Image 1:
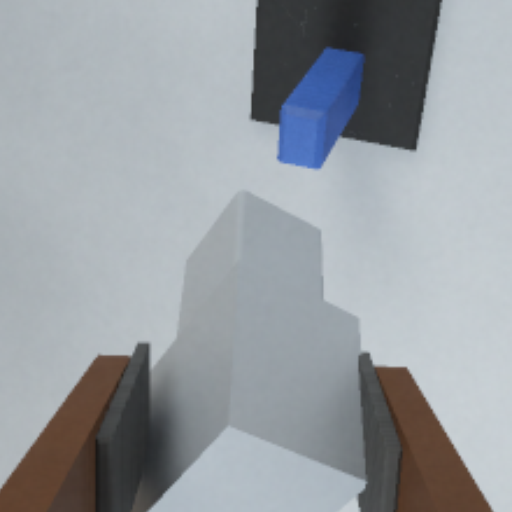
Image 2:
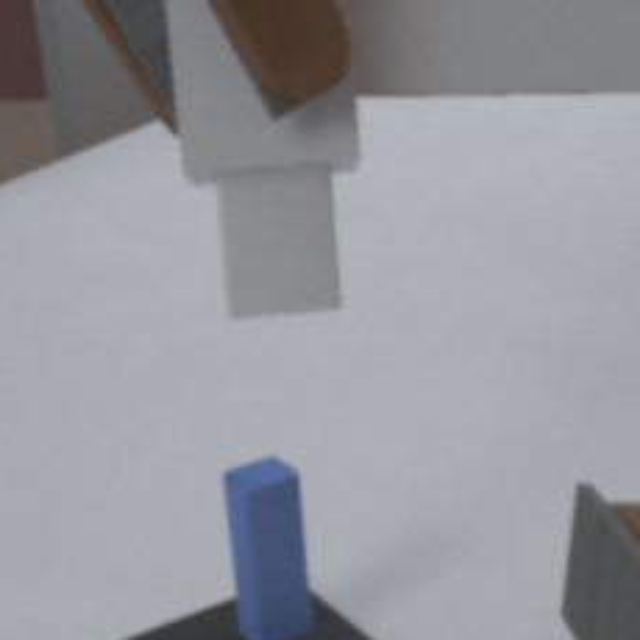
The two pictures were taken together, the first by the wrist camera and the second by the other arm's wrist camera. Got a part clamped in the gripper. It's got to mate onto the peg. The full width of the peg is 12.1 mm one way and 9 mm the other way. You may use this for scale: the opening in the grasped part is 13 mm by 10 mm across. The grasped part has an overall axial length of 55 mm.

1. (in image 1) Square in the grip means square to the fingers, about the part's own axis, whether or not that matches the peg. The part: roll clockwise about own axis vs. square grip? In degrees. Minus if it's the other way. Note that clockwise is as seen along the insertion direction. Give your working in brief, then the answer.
Across its leading end, its midline runs from x=211, y=226 to x=292, y=266
Square in the fingers, that would run from x=204, y=244 to x=300, y=249
So it's rolled about 30° clockwise
Answer: 30
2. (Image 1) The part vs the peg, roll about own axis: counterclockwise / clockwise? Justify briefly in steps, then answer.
Across its leading end, its midline runs from x=211, y=226 to x=292, y=266
Matched to the peg, that would run from x=204, y=244 to x=300, y=249
So it's rolled about 30° clockwise
Answer: Clockwise
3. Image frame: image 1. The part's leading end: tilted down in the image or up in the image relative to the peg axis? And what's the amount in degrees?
Up, 10°
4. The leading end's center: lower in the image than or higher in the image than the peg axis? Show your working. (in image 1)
Leading end at x=252, y=246, peg at x=299, y=140
Gap along the axis ≈ 28.1 mm
Pushed straight on, it lands at x=295, y=178
Its miss has a component of 38.3 px down in the image
Scale that way ≈ 4.75 px/mm
Offset = 38.3 / 4.75 = 8.1 mm
Answer: Lower
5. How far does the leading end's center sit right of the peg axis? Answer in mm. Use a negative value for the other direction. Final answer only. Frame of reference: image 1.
-0.8
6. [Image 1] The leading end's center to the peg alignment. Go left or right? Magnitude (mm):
Right, 0.8 mm
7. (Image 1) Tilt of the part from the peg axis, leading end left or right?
Left
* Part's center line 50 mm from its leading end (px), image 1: x=241, y=484
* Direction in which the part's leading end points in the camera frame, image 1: [0.00, -0.70, 0.71]
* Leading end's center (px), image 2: x=286, y=313
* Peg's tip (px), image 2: x=260, y=468
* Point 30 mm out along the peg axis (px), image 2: x=244, y=313
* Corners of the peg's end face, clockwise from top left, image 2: x=226, y=469, x=274, y=453, x=293, y=466, x=245, y=482
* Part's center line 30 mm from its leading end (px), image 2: x=270, y=141
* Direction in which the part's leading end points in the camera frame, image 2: [0.09, 0.99, 0.12]
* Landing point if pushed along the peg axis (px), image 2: x=298, y=456
